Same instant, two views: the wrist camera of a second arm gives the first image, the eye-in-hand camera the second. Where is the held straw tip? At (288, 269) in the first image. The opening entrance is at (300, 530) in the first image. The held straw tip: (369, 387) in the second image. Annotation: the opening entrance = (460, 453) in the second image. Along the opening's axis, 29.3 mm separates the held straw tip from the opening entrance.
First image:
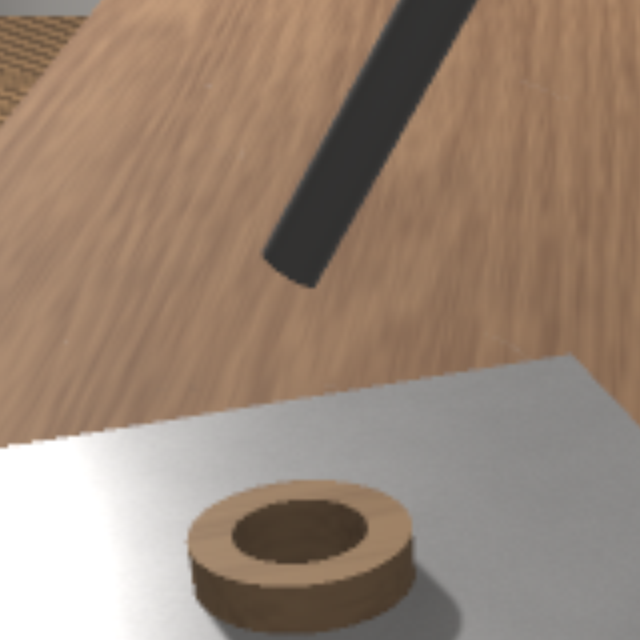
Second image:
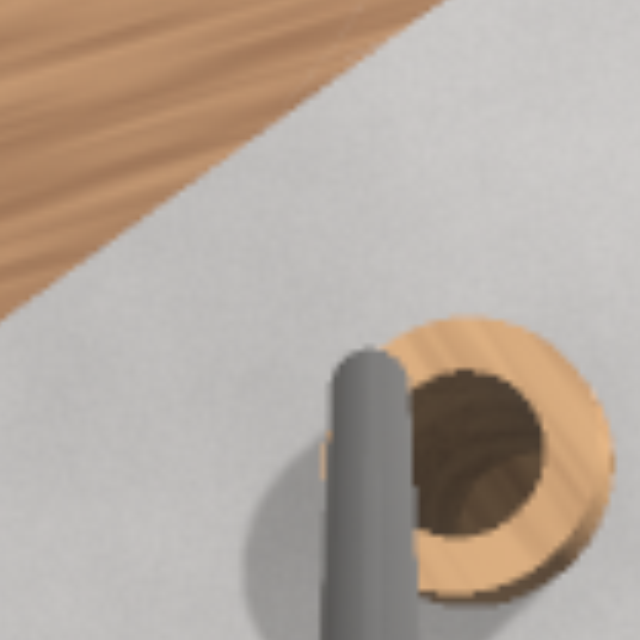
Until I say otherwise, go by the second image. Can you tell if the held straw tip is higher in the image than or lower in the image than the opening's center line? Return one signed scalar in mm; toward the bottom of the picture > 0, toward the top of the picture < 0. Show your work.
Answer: Lower end at (369, 387), opening at (460, 453)
Gap along the axis ≈ 29.3 mm
Pushed straight in, it lands at (458, 475)
Its miss has a component of 21.5 px toward the bottom of the picture
Scale that way ≈ 11.08 px/mm
Offset = 21.5 / 11.08 = 1.9 mm
Final answer: 1.9
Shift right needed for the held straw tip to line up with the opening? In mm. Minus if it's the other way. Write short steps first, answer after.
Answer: Lower end at (369, 387), opening at (460, 453)
Gap along the axis ≈ 29.3 mm
Pushed straight in, it lands at (458, 475)
Its miss has a component of 2.7 px left
Scale that way ≈ 11.14 px/mm
Offset = 2.7 / 11.14 = 0.2 mm
Final answer: 0.2
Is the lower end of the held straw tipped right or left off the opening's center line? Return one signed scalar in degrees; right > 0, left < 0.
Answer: -13
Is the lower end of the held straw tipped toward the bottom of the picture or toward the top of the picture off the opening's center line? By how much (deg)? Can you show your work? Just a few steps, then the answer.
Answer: Lower end at (369, 387)
50 mm back along its center line: (369, 596)
If it were straight, that would be at (167, 184)
The difference has a component of 388.6 px toward the bottom of the picture
At about 14.92 px/mm, that's 388.6 / 14.92 = 26.0 mm
Its top leans asin(26.0 / 50) = 31° that way, so its lower end points toward the top of the picture
Final answer: up, 31°
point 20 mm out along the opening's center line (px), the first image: (281, 356)
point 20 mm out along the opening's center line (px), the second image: (402, 394)
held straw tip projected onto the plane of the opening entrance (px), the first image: (315, 533)
